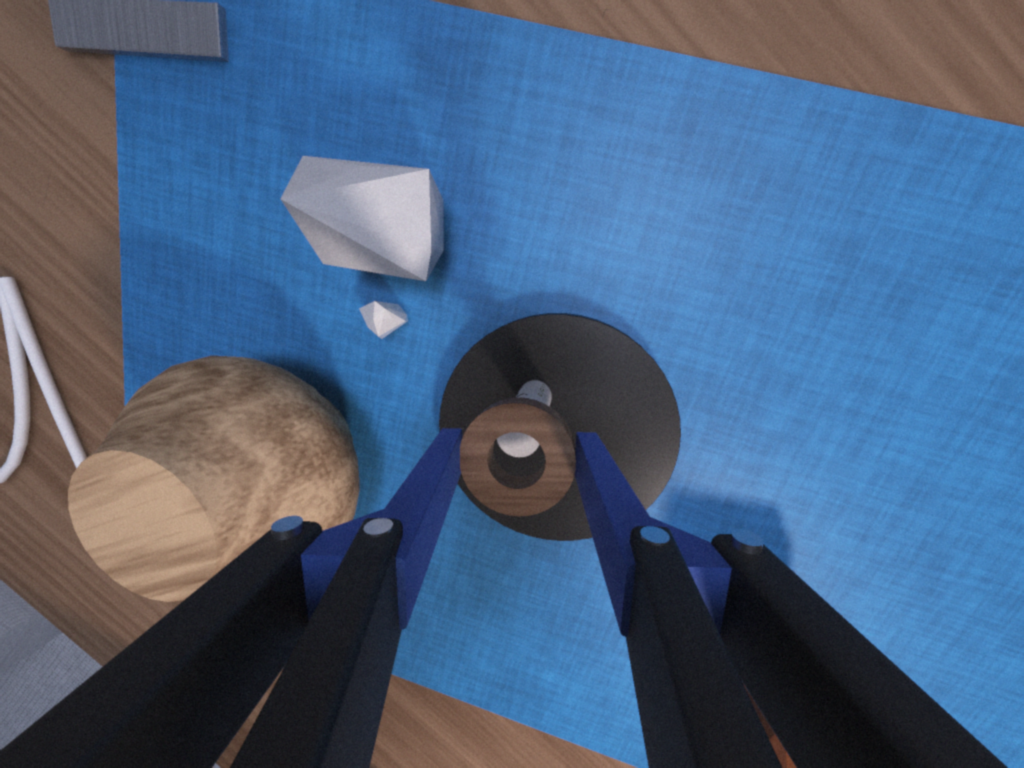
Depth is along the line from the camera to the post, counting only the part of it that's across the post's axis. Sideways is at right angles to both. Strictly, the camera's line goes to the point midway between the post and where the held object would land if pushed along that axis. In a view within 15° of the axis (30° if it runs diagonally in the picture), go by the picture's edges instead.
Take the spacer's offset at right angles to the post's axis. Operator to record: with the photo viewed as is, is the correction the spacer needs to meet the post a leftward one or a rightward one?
Leftward
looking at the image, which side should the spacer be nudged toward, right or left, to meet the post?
left
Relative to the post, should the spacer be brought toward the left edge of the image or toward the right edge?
It should be brought toward the left edge.
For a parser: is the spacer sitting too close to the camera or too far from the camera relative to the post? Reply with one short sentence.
It is too close to the camera.
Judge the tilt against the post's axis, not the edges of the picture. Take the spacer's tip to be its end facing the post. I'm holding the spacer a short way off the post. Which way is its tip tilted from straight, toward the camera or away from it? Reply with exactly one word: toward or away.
away
